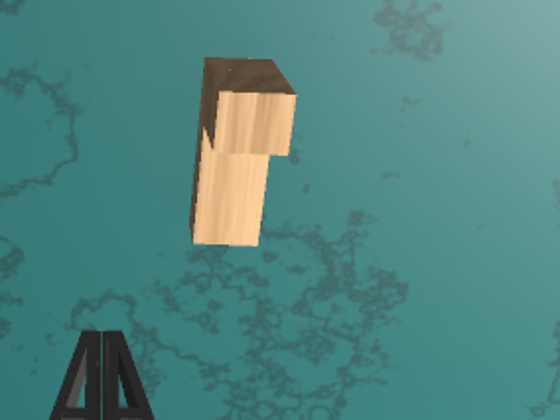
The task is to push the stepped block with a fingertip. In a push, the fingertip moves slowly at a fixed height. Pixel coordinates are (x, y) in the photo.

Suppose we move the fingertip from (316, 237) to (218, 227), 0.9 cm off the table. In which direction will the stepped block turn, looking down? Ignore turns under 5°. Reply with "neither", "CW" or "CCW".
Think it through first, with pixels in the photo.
In the photo, it goes mostly left.
The center of mass is at (236, 139). Projected to the push's height, it's at (234, 134).
The push's line passes below the center of mass.
Pushing left, below the center of mass, turns it clockwise.
Answer: CW
